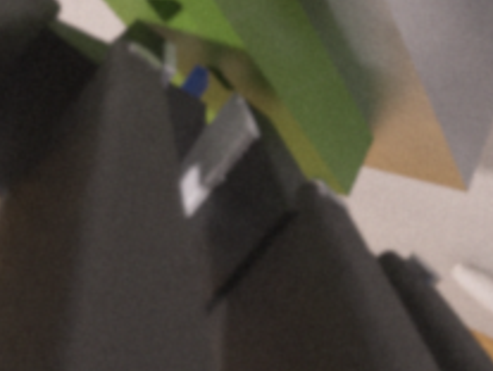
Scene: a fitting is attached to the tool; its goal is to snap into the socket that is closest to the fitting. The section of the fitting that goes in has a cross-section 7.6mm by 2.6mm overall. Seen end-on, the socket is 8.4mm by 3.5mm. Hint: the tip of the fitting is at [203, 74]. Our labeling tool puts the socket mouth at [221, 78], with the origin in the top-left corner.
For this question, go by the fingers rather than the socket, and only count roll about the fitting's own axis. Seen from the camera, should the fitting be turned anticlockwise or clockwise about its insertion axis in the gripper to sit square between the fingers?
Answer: Clockwise
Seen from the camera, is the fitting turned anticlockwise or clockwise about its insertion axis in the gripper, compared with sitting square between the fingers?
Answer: Anticlockwise
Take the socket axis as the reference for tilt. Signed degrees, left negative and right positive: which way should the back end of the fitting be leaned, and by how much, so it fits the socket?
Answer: +5°
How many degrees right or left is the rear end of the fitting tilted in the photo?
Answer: 5° left.
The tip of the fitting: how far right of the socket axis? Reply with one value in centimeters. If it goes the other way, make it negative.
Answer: -0.35
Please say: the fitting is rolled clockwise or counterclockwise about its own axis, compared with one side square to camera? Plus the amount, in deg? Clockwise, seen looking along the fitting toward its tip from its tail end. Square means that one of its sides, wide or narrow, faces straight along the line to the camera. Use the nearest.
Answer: Can't tell exactly from this view: somewhere between 4 degrees counterclockwise and 34 degrees counterclockwise. I'd look again from closer, or from another side.
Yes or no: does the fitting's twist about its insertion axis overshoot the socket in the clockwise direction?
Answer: Yes
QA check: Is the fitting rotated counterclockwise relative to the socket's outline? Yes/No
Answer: No
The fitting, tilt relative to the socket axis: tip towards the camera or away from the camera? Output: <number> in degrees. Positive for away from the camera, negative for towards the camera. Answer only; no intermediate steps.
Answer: -3
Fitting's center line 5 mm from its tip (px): [188, 94]
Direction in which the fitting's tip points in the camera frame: [0.57, -0.76, 0.32]
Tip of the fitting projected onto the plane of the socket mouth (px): [206, 68]
